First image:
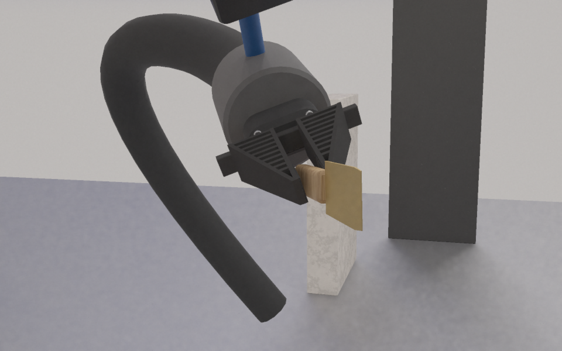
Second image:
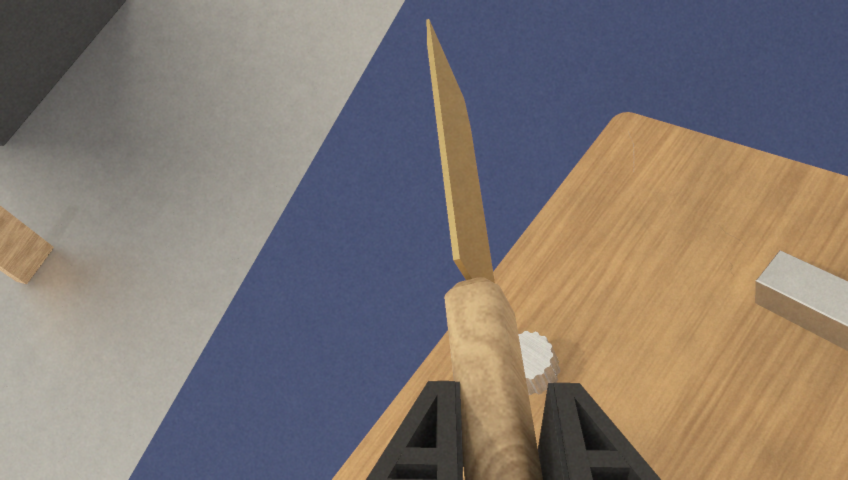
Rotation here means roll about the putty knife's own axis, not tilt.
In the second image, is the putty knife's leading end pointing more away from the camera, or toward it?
Away
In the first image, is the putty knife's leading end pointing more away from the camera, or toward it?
Toward
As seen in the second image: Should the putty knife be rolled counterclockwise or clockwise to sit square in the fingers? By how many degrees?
Clockwise, 19°
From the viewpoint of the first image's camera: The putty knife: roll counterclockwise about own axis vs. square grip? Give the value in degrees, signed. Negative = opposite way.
-19
